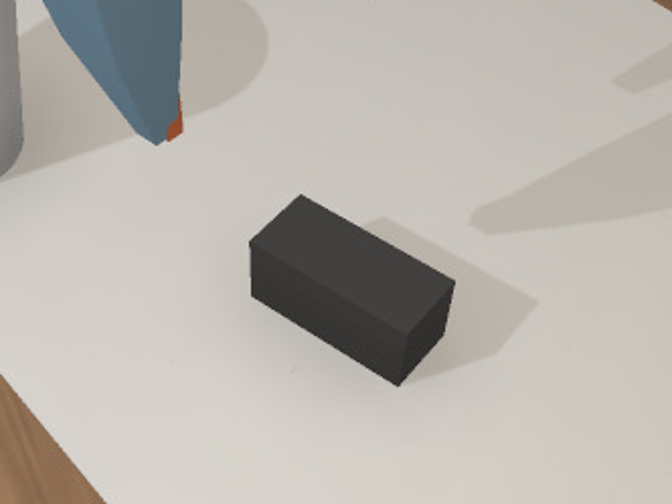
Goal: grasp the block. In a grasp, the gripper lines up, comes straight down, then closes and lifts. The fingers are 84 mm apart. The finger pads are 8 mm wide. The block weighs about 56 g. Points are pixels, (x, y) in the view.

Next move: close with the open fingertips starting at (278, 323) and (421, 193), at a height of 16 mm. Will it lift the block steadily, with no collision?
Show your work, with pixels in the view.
Way in: clear.
The fingers overlap it by 15 mm from their tips.
Width at the pads: 30 mm
Once gripped, the pads press on it about 5° from head-on.
Weight: about 56 g
Center of mass: (348, 289), 8 mm horizontally from the middle of where it's gripped
The pads can hold that.
Answer: Yes.
